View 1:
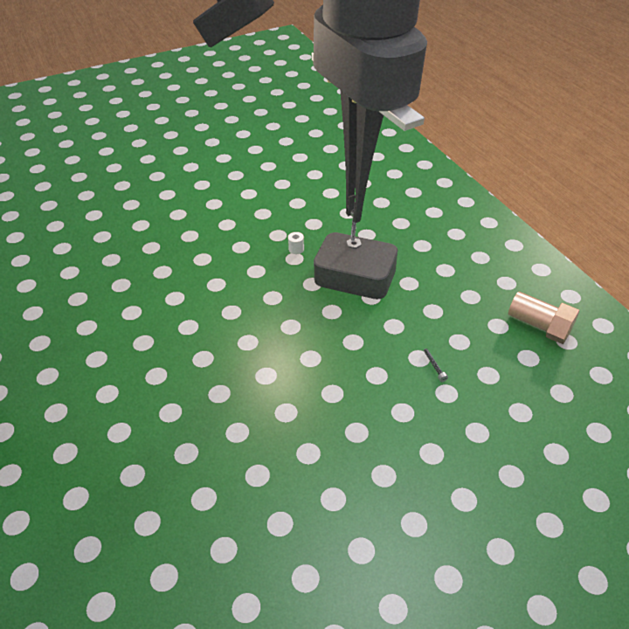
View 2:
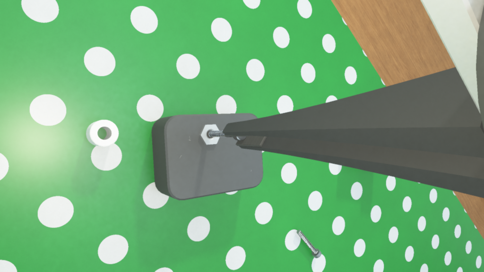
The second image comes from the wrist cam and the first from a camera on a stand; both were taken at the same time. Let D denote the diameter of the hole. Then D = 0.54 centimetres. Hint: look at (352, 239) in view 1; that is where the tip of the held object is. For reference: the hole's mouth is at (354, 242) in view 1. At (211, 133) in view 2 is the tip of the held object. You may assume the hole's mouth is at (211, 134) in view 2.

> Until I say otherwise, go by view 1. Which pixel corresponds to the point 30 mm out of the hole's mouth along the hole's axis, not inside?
(354, 216)
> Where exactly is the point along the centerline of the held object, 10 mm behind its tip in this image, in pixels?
(353, 231)
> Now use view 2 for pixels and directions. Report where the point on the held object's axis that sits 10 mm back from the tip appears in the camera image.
(219, 133)
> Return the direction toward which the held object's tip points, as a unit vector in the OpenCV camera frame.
[-0.58, 0.00, 0.82]
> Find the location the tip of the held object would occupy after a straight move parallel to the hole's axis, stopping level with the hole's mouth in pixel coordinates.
(209, 133)
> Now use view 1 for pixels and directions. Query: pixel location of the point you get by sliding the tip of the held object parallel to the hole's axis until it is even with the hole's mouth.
(352, 242)
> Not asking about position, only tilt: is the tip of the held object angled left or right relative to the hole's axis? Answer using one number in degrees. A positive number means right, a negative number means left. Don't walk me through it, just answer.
-2
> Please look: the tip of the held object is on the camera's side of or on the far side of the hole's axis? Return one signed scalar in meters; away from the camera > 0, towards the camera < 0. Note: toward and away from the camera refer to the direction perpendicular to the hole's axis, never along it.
+0.0008
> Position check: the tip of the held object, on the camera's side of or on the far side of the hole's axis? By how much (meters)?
0.0008 m to the far side
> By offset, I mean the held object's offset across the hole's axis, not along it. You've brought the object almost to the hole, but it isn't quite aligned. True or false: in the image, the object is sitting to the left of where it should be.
True
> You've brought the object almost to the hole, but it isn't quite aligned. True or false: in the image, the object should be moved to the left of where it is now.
False
